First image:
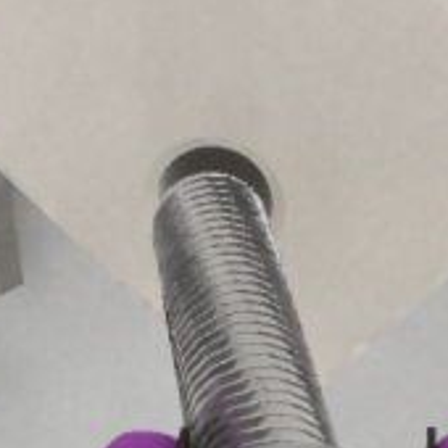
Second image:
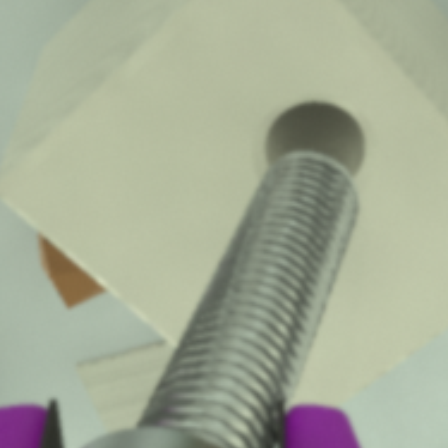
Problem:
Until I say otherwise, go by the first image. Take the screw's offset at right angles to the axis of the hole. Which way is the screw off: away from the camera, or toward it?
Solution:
toward
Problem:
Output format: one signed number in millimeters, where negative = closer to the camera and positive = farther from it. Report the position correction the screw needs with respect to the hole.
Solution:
1.6
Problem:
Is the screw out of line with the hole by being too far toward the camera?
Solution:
Yes
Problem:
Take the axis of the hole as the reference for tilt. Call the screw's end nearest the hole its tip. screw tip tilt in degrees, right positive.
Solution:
-12
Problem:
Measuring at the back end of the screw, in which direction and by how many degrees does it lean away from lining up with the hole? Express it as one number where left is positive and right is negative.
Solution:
-12°
